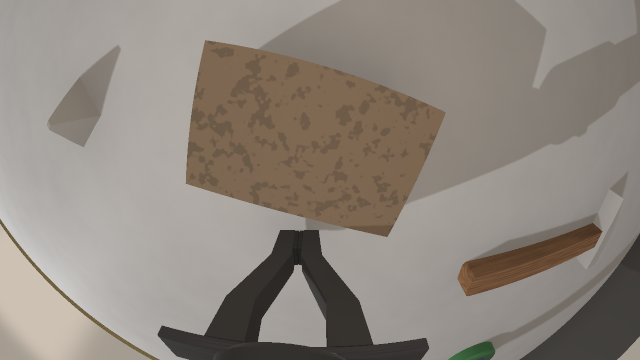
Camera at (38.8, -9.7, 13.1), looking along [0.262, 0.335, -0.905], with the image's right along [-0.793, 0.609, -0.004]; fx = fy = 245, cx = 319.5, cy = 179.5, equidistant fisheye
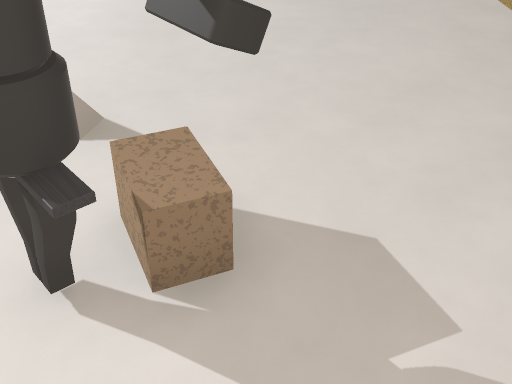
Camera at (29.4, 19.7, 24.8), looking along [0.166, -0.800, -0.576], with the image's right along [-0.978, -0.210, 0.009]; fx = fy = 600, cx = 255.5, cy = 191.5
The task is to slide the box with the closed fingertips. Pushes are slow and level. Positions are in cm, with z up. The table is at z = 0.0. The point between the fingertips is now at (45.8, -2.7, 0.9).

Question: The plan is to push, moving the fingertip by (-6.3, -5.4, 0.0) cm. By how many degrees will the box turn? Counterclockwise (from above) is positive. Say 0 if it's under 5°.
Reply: 17

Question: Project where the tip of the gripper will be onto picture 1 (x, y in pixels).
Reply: (328, 107)

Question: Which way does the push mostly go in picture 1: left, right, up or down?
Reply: up
